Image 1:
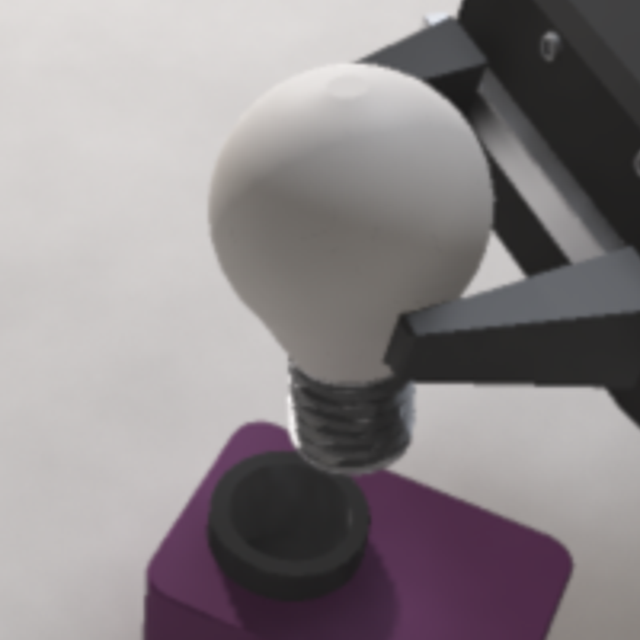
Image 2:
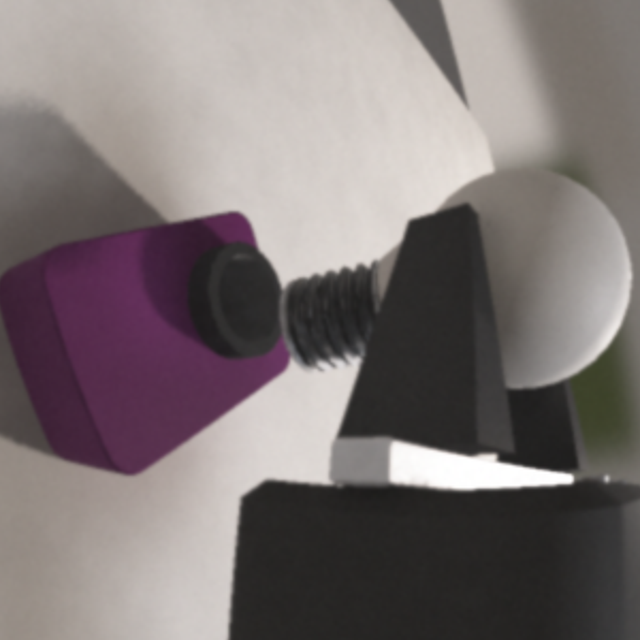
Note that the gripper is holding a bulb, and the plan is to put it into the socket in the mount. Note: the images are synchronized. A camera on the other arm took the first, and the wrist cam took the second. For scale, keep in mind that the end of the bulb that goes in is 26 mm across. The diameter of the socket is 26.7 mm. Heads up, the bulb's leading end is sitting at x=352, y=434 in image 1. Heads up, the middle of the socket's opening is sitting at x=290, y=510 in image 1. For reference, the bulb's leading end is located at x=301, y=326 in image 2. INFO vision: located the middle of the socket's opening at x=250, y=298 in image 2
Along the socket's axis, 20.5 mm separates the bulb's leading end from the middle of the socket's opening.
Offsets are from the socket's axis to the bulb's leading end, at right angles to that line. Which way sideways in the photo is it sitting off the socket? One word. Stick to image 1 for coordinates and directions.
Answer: right
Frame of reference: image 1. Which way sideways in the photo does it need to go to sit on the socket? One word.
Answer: left
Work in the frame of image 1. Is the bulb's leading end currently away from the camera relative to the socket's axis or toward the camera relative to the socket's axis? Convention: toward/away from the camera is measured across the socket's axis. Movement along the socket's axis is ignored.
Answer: Away
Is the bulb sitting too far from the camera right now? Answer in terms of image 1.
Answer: Yes
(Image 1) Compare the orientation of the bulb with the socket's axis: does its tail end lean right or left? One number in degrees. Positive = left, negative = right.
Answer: +8
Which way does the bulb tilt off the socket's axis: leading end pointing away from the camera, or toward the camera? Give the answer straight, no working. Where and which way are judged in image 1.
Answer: Toward
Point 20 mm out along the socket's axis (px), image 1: x=300, y=450
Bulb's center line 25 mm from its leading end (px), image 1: x=350, y=342
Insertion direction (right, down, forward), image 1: [-0.06, 0.68, 0.73]
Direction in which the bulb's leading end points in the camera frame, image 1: [0.08, 0.74, 0.66]
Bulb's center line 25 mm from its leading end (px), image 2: x=392, y=308
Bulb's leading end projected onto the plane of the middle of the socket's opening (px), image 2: x=244, y=335
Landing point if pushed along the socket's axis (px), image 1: x=339, y=496
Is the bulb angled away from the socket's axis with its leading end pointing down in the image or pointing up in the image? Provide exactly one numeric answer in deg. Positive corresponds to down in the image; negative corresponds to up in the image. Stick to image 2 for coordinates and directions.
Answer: 0
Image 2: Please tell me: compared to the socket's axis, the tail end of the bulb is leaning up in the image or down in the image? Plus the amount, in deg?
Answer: 0°
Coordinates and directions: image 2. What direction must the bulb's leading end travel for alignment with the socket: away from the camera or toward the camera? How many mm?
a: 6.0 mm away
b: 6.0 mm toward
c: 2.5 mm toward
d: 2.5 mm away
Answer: a
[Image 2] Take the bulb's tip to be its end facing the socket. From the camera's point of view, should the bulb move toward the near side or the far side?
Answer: Toward the far side.
